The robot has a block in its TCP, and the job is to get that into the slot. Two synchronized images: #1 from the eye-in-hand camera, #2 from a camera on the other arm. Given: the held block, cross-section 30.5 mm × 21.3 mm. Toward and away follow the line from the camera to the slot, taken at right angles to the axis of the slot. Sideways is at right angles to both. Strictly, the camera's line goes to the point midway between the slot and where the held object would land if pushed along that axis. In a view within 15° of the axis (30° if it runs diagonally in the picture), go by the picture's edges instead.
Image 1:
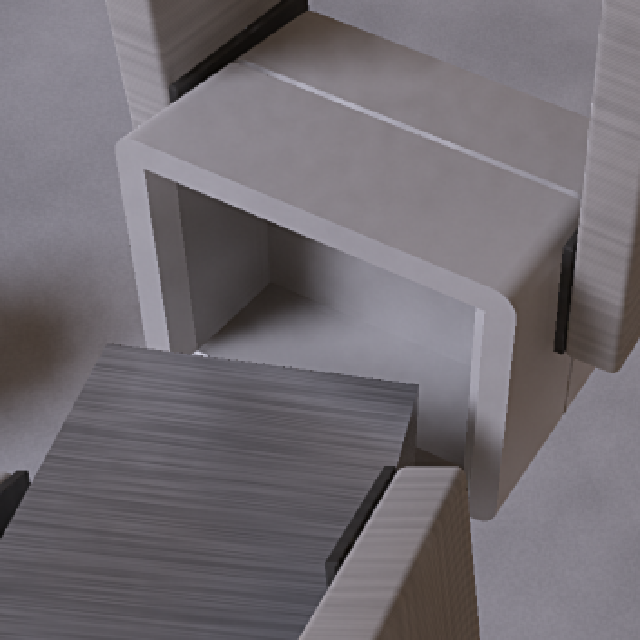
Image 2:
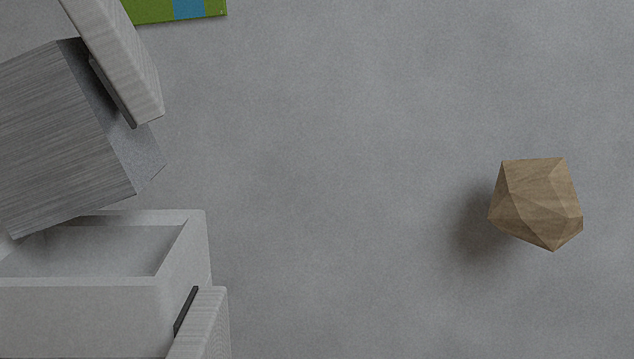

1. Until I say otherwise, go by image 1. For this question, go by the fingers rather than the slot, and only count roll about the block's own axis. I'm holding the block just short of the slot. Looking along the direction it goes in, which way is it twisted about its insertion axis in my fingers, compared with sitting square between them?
Clockwise
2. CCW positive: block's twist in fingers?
-12.7°
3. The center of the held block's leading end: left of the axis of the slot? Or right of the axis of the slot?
Right
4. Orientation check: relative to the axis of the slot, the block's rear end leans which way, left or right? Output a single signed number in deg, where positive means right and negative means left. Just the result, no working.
18.1
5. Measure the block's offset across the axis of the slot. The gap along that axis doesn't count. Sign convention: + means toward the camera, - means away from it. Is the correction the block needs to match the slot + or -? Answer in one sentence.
The correction is +.
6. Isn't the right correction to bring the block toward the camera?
Yes
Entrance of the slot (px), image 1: (314, 341)
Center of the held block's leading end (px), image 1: (270, 429)
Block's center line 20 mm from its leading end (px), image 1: (207, 595)
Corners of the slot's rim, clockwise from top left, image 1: (162, 190), (465, 317), (454, 480), (185, 361)
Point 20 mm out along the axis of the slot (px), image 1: (187, 472)
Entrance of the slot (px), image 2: (88, 242)
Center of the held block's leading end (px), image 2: (95, 199)
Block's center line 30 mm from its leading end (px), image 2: (27, 78)
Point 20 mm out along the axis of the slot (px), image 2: (72, 157)
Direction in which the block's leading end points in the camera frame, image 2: [0.36, 0.88, 0.30]
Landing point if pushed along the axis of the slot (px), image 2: (100, 229)
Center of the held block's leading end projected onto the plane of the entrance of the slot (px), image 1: (314, 382)
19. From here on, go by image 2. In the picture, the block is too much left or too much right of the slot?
Too much right
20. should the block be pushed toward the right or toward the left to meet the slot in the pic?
toward the left
